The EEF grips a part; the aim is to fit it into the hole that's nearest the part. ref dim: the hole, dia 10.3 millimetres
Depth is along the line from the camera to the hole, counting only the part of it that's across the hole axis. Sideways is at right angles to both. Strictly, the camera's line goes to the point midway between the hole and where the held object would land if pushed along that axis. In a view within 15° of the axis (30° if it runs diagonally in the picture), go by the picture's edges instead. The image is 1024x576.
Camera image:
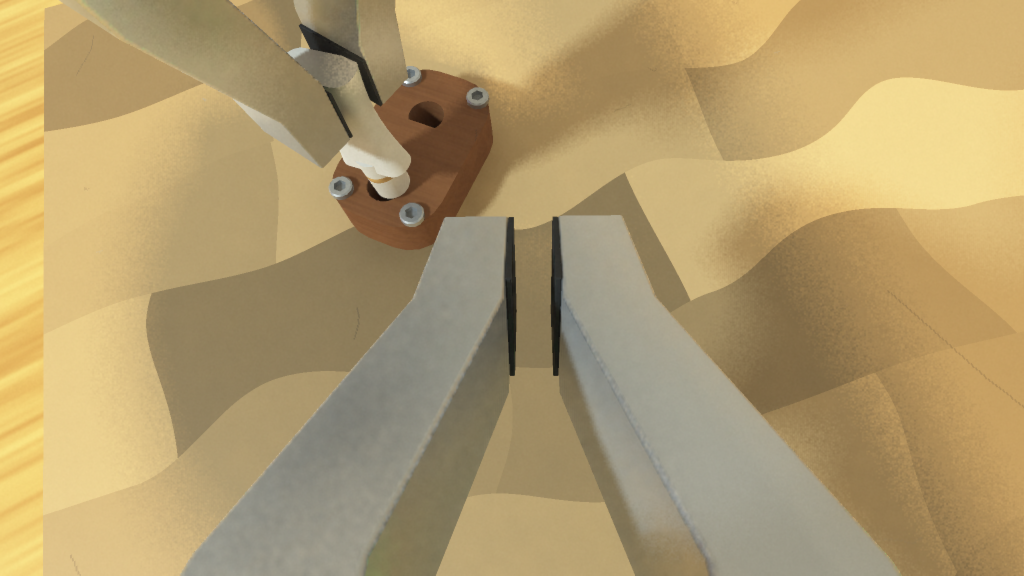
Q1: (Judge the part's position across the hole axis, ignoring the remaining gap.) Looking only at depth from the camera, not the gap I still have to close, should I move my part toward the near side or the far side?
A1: Toward the far side.

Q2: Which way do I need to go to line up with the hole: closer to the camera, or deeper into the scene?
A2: Deeper into the scene.

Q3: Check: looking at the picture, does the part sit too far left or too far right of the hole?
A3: Too far right

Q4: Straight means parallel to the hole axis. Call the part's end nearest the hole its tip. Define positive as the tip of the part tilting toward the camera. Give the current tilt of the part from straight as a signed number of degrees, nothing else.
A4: 6

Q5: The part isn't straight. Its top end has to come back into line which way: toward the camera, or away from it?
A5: toward

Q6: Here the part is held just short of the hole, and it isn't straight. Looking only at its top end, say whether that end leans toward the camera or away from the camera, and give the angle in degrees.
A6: Away from the camera, 6°

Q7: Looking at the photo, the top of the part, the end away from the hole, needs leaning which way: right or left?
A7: right

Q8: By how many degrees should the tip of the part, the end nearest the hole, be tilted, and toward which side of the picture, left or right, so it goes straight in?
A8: 6° to the left

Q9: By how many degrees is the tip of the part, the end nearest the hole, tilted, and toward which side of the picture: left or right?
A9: 6° to the right
